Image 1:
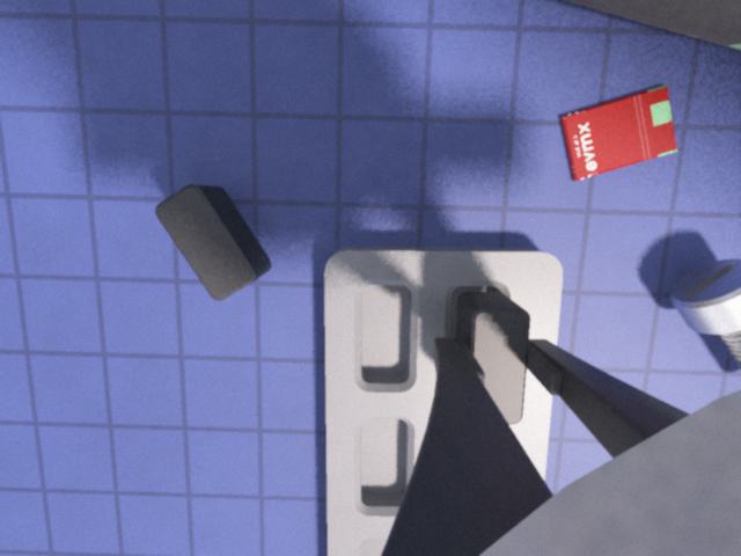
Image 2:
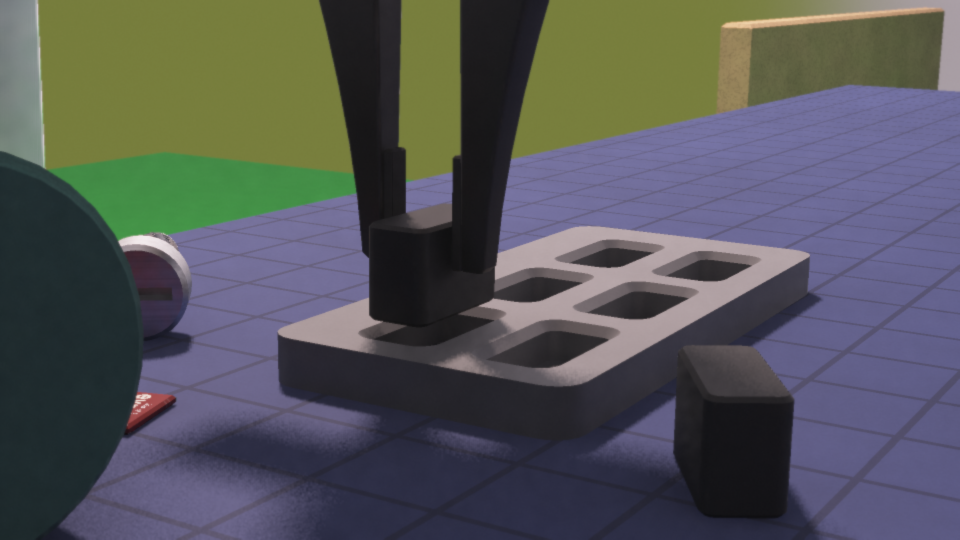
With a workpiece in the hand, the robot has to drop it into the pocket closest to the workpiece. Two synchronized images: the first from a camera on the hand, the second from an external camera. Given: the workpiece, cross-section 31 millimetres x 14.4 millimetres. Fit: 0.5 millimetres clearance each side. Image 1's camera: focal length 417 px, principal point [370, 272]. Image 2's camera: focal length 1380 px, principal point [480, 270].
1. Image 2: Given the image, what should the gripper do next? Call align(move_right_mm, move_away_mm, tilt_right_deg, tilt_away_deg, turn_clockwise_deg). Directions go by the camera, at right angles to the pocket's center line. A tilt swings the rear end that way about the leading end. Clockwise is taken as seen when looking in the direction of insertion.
align(0.2, 0.0, 0, 0, 0)
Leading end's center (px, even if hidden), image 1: [479, 341]
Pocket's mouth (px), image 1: [476, 338]
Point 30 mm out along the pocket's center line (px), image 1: [506, 381]
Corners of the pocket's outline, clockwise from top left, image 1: [452, 287], [504, 287], [498, 387], [448, 387]
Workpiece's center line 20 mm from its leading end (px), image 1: [498, 368]
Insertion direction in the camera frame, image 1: [0.01, -0.17, 0.98]
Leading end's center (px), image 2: [433, 309]
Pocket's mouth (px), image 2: [434, 323]
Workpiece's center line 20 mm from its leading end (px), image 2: [434, 216]
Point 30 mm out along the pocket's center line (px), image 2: [435, 184]
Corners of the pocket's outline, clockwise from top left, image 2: [361, 334], [443, 303], [502, 312], [424, 345]
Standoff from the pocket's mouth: 3.0 mm
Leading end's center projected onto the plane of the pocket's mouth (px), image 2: [433, 323]
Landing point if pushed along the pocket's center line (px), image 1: [476, 338]
